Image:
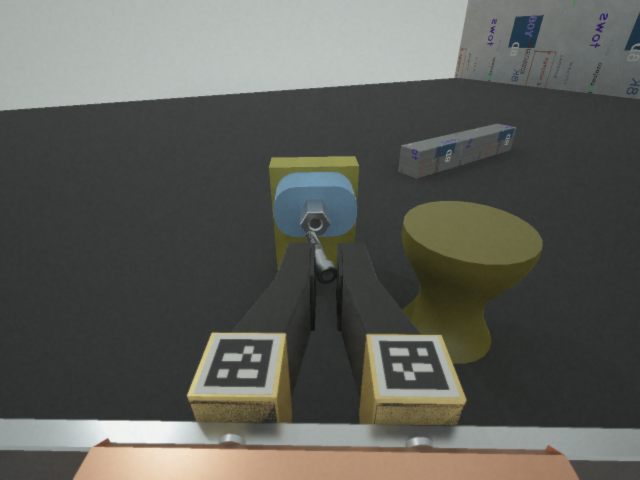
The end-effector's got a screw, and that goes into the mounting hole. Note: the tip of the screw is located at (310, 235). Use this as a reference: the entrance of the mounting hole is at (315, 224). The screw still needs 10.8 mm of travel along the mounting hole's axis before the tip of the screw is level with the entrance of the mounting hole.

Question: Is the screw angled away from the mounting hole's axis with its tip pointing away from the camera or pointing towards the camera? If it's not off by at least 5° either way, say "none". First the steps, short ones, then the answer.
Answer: Tip at (310, 235)
20 mm back along its center line: (321, 262)
If it were straight, that would be at (311, 262)
The difference has a component of 1.1 px away from the camera
At about 2.16 px/mm, that's 1.1 / 2.16 = 0.5 mm
Its rear end leans asin(0.5 / 20) = 1° that way, so its tip points towards the camera
=> none
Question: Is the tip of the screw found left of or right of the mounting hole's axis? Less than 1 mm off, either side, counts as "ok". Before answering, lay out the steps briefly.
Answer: Tip at (310, 235), mounting hole at (315, 224)
Gap along the axis ≈ 10.8 mm
Pushed straight in, it lands at (310, 223)
Its miss has a component of 5.1 px left
Scale that way ≈ 2.19 px/mm
Offset = 5.1 / 2.19 = 2.3 mm
=> left
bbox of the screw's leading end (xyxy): [305, 230, 315, 240]
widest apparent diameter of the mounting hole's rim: 12 px
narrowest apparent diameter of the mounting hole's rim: 11 px
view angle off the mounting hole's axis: 28°
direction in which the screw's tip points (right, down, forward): [-0.24, -0.52, 0.82]
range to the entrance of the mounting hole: 15.4 cm
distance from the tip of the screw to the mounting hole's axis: 2.4 mm
